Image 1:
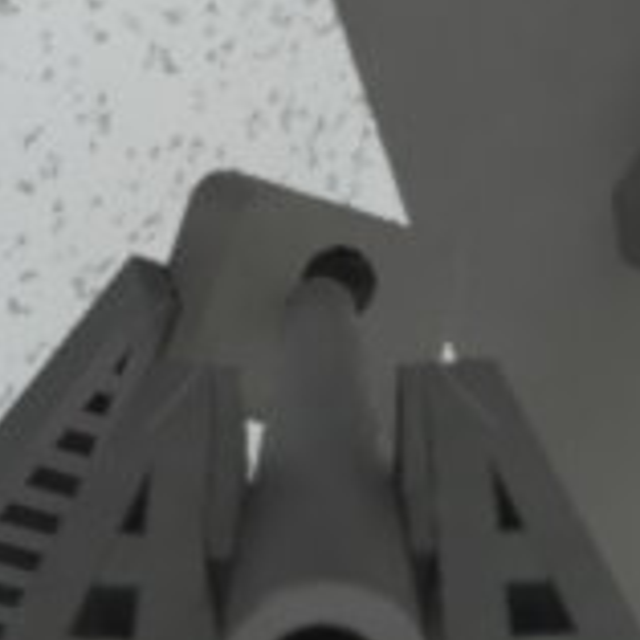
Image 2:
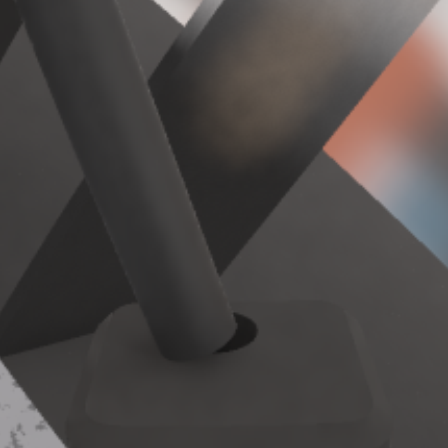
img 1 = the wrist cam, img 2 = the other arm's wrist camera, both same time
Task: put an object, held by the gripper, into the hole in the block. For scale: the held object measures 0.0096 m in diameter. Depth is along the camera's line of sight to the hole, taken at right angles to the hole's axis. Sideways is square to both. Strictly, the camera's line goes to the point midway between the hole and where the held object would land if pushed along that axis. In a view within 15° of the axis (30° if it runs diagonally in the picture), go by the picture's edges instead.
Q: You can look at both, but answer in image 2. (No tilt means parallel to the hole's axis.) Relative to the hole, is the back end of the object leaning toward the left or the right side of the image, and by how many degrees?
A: Toward the left side, 17.4 degrees
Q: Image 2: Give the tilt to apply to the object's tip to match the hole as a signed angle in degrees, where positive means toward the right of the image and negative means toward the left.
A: -17.4°
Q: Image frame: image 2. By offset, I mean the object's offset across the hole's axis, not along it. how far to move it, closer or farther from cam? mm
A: farther, 4.2 mm
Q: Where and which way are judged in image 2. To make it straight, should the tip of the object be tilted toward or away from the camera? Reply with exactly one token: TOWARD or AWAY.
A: TOWARD
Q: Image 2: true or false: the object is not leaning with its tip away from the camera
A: false
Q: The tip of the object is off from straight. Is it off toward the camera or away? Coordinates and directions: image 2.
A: away
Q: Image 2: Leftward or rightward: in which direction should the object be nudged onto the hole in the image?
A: Rightward
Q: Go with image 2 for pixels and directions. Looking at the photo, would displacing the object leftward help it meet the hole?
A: No
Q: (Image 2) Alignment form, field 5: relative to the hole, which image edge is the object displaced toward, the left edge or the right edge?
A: Left edge
